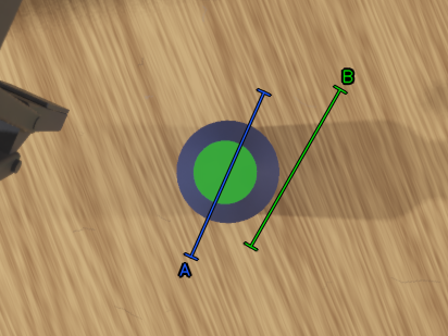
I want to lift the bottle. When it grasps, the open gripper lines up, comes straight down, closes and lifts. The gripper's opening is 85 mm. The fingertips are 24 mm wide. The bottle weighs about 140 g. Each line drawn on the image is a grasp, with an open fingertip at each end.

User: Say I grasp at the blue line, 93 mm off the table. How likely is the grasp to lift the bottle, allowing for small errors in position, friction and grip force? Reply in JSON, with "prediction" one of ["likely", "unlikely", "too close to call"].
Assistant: {"prediction": "likely"}
